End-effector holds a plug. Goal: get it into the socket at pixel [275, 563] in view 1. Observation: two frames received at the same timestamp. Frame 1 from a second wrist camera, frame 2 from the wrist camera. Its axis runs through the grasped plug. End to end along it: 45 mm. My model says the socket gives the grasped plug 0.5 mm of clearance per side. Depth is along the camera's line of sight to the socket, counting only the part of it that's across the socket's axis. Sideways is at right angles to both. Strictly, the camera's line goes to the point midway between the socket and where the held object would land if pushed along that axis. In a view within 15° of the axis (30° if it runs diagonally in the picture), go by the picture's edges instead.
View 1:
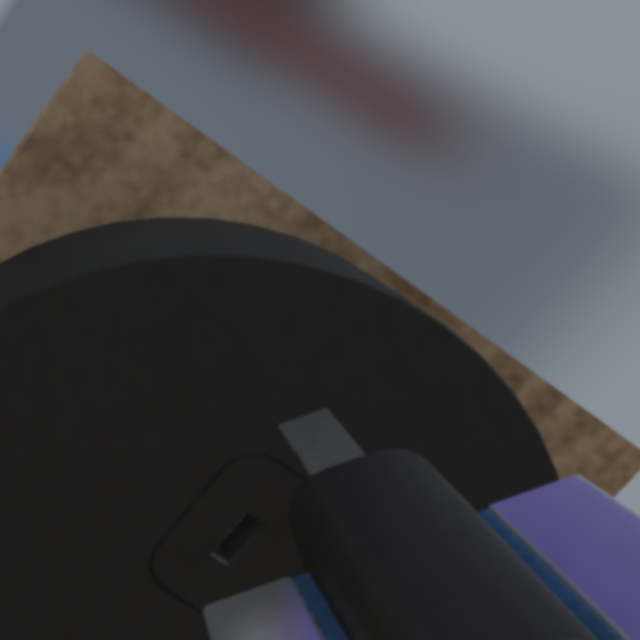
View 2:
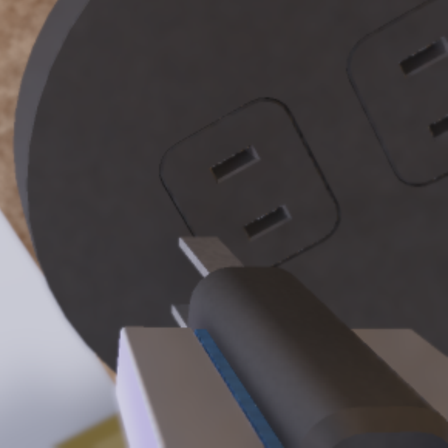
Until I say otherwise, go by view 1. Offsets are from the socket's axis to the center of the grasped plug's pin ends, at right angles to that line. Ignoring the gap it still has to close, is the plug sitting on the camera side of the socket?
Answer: Yes
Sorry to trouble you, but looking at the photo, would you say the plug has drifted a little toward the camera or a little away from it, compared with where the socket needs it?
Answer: toward
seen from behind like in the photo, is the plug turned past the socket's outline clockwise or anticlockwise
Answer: clockwise
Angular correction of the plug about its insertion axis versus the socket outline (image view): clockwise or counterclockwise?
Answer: counterclockwise
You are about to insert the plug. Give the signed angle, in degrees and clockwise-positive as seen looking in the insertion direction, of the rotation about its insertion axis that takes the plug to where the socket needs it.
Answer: -33°
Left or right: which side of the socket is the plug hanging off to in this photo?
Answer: right
